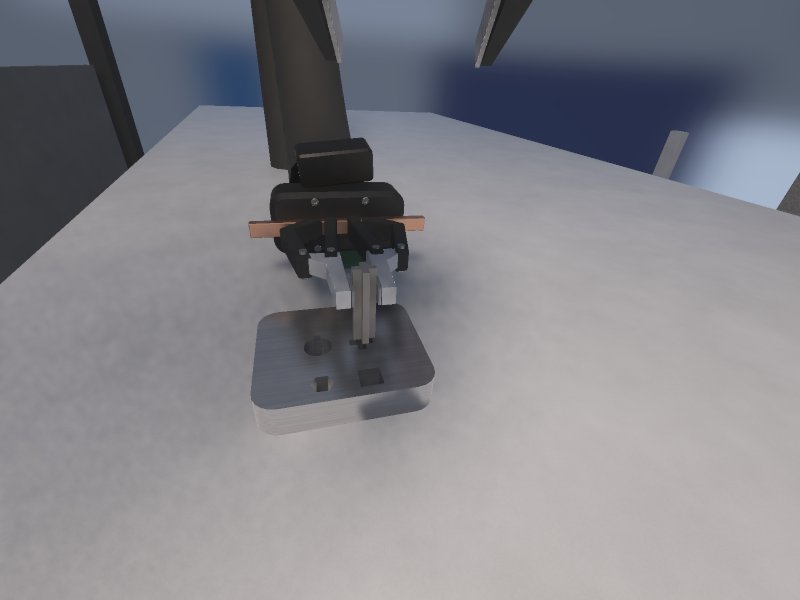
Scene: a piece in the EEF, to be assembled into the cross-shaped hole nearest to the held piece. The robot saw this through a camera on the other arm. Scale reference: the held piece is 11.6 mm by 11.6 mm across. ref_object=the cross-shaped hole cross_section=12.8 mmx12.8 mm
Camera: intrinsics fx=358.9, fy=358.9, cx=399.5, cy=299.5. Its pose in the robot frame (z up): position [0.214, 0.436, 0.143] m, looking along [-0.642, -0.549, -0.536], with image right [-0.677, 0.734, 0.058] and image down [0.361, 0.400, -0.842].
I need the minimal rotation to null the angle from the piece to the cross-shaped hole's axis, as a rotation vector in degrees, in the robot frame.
[0, 0, 0]

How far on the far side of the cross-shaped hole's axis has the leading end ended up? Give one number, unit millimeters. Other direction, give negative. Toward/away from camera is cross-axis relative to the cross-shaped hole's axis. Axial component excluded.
-0.8

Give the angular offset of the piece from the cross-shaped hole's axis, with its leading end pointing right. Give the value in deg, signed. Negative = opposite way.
0

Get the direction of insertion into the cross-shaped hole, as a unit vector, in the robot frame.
[0.00, 0.00, -1.00]

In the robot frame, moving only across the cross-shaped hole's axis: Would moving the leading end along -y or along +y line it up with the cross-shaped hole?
-y

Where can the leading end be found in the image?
(363, 336)

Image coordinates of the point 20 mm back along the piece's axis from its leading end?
(364, 305)

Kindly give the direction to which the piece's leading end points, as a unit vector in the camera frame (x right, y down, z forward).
[-0.06, 0.84, 0.54]

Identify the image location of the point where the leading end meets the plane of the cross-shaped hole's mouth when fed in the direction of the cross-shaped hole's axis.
(363, 342)

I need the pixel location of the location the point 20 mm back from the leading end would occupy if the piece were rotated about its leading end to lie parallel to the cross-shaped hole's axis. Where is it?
(364, 305)
